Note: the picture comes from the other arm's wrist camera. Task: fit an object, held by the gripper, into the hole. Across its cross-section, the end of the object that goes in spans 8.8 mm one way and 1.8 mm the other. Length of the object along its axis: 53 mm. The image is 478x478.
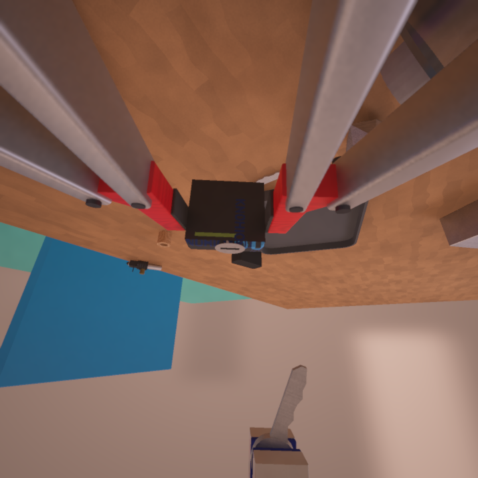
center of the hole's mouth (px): (229, 248)
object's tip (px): (303, 366)
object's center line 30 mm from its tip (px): (282, 429)
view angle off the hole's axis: 70 degrees
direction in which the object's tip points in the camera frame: [0.34, -0.94, 0.04]
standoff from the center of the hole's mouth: 52 mm
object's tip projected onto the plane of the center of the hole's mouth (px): (295, 258)
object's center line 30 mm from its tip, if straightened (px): (310, 449)

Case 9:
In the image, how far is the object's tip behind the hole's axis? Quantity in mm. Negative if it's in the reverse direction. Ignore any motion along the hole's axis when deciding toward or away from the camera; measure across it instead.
18

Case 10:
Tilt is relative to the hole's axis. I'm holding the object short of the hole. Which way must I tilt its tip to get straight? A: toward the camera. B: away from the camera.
B

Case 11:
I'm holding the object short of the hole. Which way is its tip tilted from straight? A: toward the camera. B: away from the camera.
A

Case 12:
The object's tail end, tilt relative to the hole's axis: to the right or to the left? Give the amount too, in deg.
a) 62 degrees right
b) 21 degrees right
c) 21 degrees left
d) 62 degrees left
c

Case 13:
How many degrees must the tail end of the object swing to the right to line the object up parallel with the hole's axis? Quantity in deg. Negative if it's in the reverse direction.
21

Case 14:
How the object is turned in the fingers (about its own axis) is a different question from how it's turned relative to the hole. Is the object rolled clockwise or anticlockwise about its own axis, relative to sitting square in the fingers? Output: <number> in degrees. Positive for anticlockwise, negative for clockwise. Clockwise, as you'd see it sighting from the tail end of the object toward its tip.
-2
